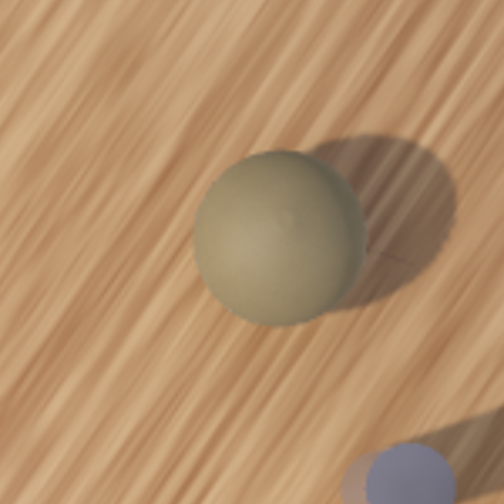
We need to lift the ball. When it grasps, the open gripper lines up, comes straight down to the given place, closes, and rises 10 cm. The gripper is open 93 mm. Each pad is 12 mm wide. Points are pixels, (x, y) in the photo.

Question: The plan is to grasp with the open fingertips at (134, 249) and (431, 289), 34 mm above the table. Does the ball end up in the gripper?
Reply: Yes
